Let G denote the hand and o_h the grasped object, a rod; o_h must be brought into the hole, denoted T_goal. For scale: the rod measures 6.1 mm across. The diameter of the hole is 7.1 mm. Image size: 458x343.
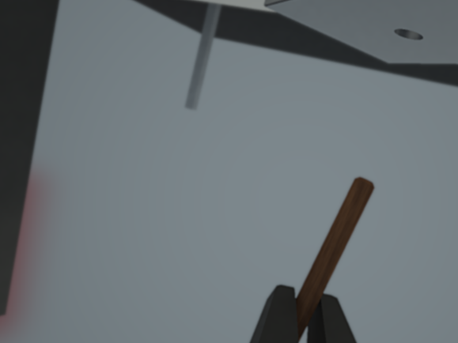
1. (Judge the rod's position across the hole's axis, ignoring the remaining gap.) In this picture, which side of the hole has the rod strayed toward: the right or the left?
It has strayed toward the right.

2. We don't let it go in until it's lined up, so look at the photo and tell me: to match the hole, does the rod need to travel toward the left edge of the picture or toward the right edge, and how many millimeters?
Toward the left edge, 1.0 mm

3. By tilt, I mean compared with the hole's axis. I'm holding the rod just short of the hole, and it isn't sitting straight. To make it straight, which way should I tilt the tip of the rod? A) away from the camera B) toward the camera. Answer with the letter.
B

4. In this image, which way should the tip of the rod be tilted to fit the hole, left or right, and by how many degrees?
Left, 8.3 degrees

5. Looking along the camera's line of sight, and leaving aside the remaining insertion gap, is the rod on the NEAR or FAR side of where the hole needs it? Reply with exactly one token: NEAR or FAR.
FAR

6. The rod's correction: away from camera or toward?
Toward the camera.
